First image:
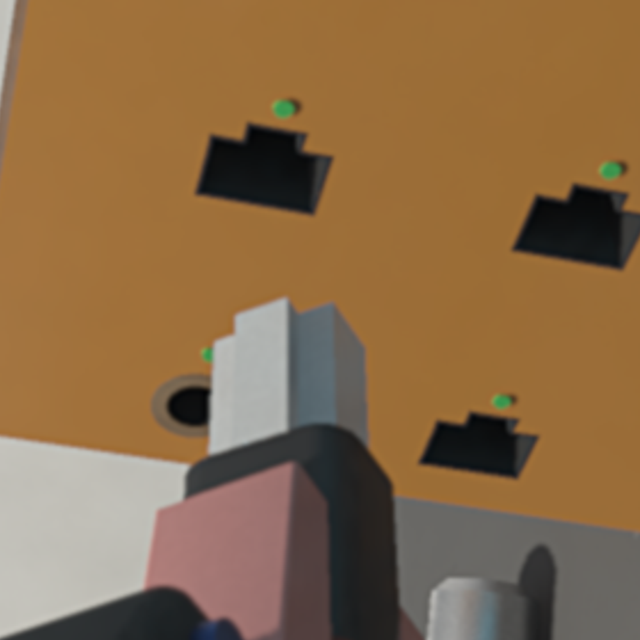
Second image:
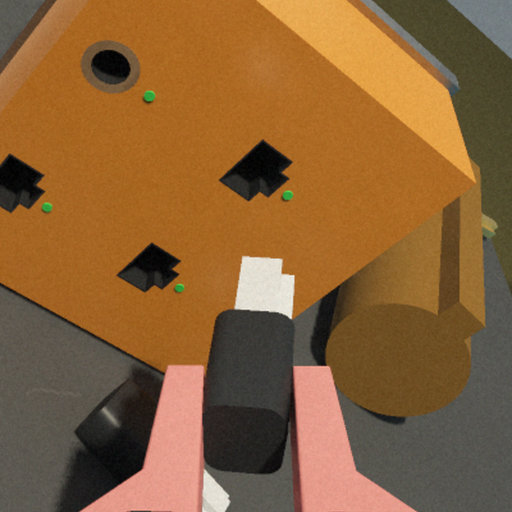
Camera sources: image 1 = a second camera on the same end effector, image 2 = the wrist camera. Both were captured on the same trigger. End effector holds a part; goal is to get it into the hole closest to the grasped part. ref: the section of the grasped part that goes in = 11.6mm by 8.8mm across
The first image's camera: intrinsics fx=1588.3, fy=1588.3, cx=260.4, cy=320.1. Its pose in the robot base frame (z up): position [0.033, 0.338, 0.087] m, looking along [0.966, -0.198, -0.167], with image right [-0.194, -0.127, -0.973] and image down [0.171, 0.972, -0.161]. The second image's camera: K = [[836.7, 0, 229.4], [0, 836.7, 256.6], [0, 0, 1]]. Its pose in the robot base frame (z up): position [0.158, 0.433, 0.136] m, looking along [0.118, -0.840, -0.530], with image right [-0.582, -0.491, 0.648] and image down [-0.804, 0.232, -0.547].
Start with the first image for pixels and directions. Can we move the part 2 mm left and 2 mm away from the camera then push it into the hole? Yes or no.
No. Swing the part's back end 2° right and 6° toward the camera, pivoting on its tip. Twist it 41° clockwise, as seen from its back end. Then make that move, and guide it straight in.
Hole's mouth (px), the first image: (263, 175)
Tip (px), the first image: (289, 342)
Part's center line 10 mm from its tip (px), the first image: (289, 430)
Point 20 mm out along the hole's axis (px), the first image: (267, 303)
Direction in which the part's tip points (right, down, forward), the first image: [0.01, -0.74, 0.68]
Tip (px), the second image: (261, 283)
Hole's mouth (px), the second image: (255, 171)
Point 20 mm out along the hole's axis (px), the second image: (254, 239)
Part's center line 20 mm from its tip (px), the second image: (251, 367)
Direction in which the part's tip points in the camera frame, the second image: [0.11, -0.62, 0.78]
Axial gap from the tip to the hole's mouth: 28 mm
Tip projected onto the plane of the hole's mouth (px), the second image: (262, 182)
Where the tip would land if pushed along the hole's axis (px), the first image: (280, 155)
